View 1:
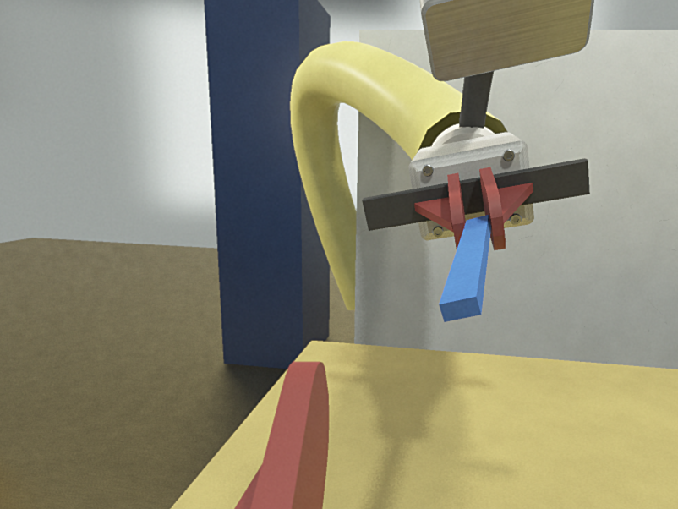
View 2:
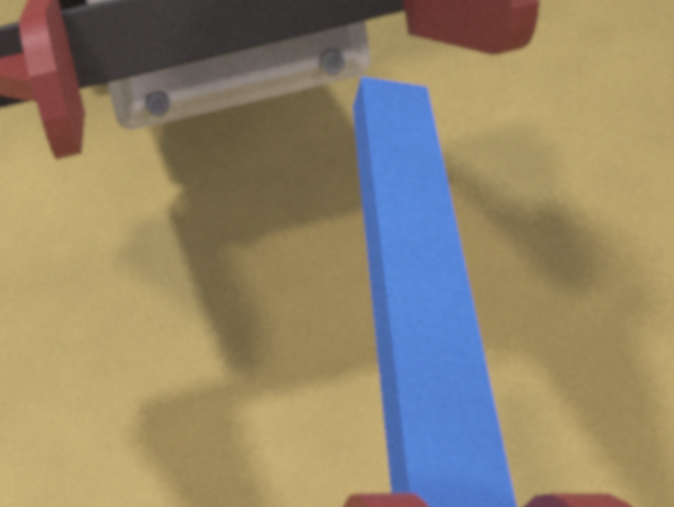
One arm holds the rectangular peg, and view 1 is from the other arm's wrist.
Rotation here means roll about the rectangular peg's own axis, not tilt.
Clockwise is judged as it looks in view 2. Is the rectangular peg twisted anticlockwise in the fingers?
no
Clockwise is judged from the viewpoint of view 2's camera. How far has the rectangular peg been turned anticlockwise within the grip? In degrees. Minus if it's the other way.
-7
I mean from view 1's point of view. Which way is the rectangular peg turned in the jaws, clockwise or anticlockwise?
anticlockwise
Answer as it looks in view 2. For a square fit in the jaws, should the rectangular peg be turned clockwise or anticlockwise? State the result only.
anticlockwise
